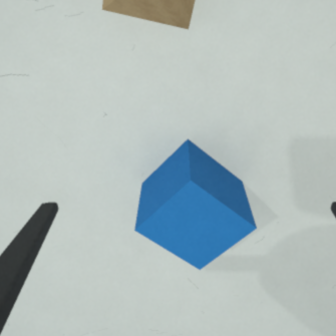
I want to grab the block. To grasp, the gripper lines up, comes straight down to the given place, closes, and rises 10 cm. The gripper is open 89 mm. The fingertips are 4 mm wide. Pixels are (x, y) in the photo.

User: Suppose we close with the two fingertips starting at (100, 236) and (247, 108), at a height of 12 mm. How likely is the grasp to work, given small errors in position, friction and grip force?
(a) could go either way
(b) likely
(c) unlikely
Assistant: a
